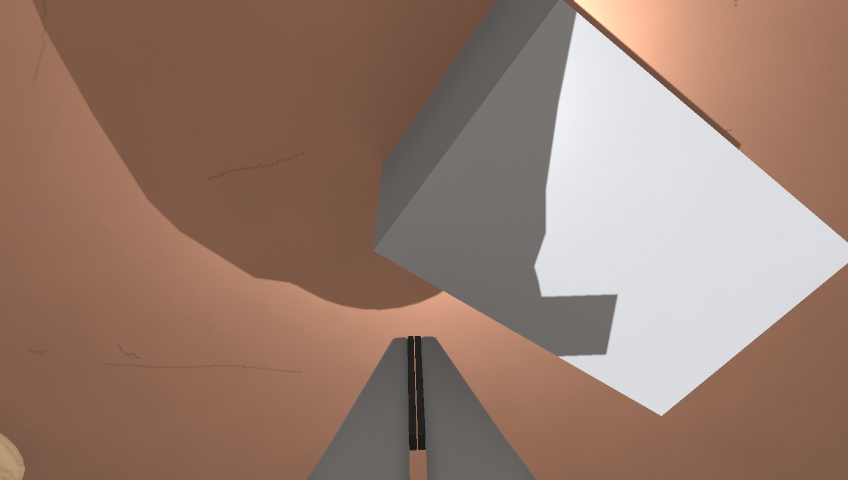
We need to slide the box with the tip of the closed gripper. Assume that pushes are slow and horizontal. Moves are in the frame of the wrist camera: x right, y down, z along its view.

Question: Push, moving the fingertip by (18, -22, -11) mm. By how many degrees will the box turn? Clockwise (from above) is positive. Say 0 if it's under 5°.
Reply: 13

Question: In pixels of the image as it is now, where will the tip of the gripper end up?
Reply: (501, 247)

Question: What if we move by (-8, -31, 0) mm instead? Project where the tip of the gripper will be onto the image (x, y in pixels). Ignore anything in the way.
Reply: (378, 209)

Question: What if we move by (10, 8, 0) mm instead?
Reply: (458, 376)
